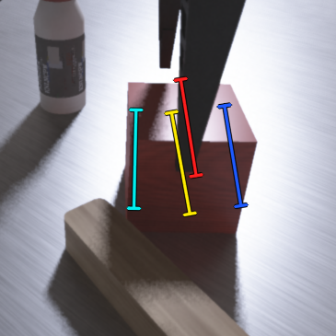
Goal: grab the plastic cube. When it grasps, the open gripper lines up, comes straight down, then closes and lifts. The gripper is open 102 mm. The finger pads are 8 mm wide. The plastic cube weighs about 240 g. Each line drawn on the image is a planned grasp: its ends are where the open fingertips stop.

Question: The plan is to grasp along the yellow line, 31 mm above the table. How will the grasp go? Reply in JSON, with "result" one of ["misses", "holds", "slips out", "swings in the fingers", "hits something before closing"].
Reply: {"result": "holds"}
